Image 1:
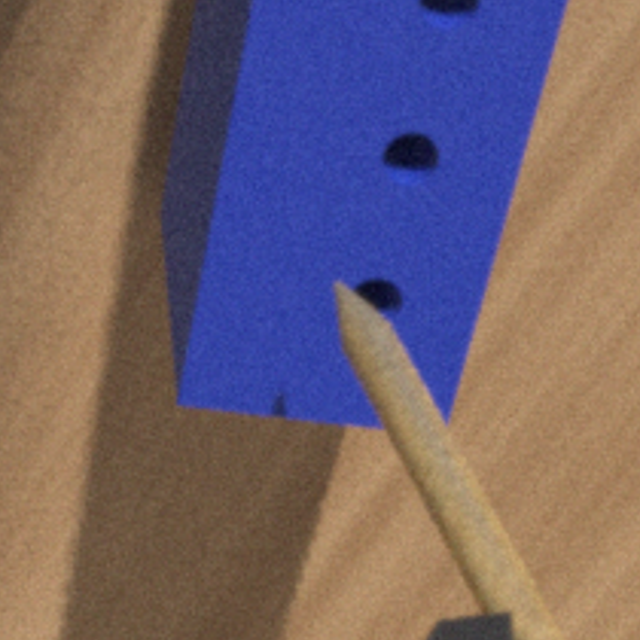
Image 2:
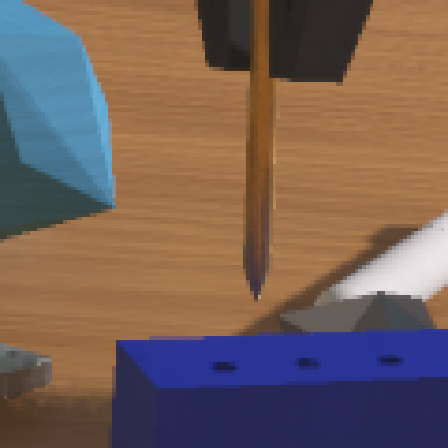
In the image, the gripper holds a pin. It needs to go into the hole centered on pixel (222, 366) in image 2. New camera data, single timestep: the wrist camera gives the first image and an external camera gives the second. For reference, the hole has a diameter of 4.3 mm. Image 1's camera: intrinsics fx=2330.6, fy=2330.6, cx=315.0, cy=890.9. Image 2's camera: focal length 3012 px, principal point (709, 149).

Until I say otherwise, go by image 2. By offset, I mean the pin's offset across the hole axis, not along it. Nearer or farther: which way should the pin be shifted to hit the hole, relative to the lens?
Nearer
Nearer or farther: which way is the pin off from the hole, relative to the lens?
Farther
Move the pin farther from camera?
No
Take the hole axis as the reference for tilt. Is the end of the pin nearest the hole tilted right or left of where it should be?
right
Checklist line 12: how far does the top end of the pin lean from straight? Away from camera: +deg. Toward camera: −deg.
-19°
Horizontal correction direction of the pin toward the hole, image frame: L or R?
L
